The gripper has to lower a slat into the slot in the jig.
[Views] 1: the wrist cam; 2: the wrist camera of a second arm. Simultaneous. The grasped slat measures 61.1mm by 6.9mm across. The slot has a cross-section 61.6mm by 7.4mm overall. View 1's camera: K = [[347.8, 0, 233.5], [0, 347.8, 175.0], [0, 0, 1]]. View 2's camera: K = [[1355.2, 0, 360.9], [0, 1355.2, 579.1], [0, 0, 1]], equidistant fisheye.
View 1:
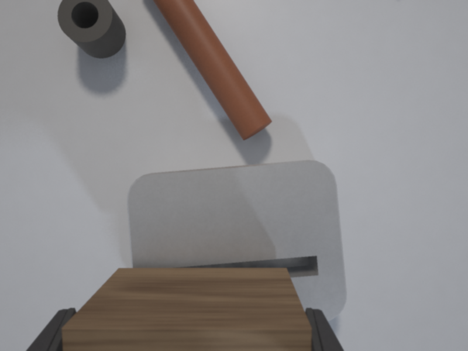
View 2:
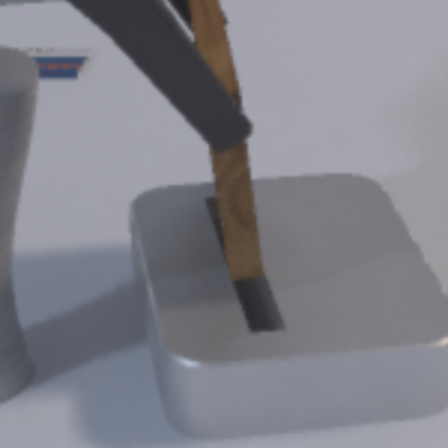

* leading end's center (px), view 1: [202, 276]
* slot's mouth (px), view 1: [236, 272]
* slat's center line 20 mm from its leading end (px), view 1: [196, 301]
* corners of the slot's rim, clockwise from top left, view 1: [155, 269], [316, 255], [318, 275], [156, 289]
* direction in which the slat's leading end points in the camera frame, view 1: [0.00, -0.09, 1.00]
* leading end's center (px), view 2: [234, 212]
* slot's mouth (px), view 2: [241, 258]
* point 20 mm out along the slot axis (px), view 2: [242, 176]
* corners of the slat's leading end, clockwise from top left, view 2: [210, 159], [238, 154], [264, 276], [230, 281]
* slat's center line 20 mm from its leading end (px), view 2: [224, 132]
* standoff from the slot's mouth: 4.9 mm
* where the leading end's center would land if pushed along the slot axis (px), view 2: [234, 231]
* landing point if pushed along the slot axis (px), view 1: [203, 273]
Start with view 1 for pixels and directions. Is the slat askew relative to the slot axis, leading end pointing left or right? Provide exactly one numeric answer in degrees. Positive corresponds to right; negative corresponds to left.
0.2
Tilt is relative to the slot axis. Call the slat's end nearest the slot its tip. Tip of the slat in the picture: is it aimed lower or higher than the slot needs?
higher
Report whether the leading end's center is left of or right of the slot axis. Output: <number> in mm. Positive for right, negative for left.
-12.6
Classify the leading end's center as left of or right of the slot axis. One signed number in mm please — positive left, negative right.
12.6
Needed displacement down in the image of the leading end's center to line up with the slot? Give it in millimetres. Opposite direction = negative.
-0.5
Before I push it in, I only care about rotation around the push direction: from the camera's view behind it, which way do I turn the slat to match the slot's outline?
Counterclockwise
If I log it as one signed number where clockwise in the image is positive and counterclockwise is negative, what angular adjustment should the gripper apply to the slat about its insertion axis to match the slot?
-4.8°
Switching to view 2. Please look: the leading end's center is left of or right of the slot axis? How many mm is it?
1.6 mm left
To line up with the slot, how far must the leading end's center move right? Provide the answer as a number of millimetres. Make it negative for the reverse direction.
1.6
